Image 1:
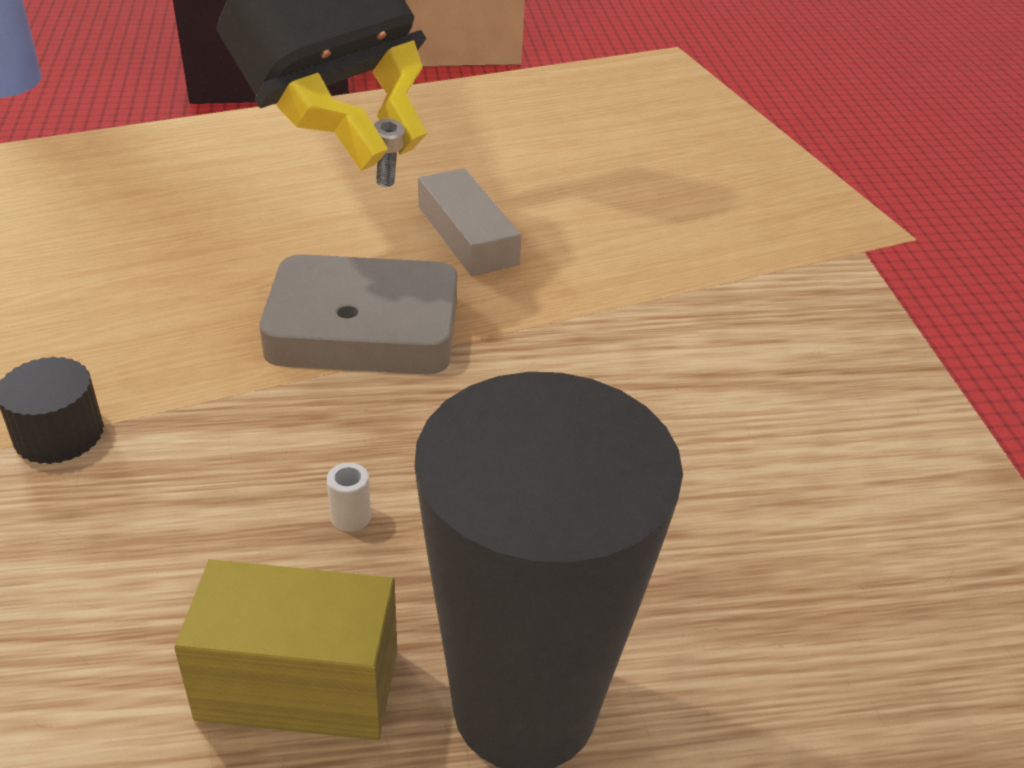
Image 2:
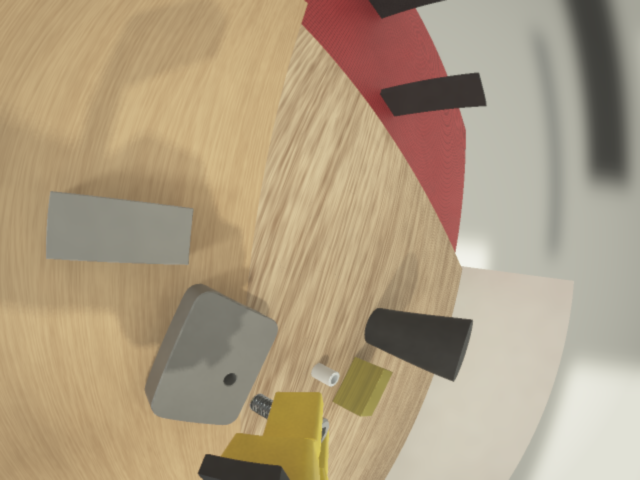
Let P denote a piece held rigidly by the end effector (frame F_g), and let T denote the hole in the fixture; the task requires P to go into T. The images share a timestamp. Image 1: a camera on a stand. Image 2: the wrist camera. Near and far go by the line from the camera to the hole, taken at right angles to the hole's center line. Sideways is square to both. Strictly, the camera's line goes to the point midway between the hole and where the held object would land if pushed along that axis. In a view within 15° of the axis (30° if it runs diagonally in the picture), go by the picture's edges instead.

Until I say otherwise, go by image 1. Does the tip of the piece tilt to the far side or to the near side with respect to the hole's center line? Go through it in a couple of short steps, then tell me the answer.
Tip at (385, 181)
30 mm back along its center line: (388, 134)
If it were straight, that would be at (383, 128)
The difference has a component of 5.4 px to the near side
At about 0.97 px/mm, that's 5.4 / 0.97 = 5.6 mm
Its rear end leans asin(5.6 / 30) = 11° that way, so its tip points to the far side
Answer: Far side

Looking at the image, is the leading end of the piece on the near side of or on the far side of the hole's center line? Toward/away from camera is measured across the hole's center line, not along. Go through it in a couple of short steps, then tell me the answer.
Image 1: tip at (385, 181), hole at (347, 311)
Image 2: tip at (256, 401), hole at (230, 379)
Let g be the gap along the axis, d the offset away from image 1's camera, and s the offset to the right in image 1
s ≈ 22.9 mm
In image 1 it looks 65.6 mm out along the axis: 0.8 g + 0.6 d - 0.01 s = 65.6
In image 2 it looks 15.6 mm out along the axis: 0.69 g - 0.58 d - 0.44 s = 15.6
Solving: g = 61.0 mm, d = 28.3 mm
Answer: Far side

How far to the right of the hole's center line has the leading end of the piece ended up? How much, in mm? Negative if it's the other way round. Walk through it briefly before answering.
Tip at (385, 181), hole at (347, 311)
Gap along the axis ≈ 61.0 mm
Pushed straight in, it lands at (388, 278)
Its miss has a component of 42.6 px right
Scale that way ≈ 1.86 px/mm
Offset = 42.6 / 1.86 = 22.9 mm
Answer: 22.9
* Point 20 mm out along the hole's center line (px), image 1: (345, 280)
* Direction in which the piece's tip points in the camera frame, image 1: [-0.14, 0.62, 0.77]
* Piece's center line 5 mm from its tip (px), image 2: (264, 406)
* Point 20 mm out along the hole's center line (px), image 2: (245, 394)
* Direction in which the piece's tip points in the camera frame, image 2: [-0.86, -0.09, 0.51]
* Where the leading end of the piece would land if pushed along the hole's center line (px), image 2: (203, 348)
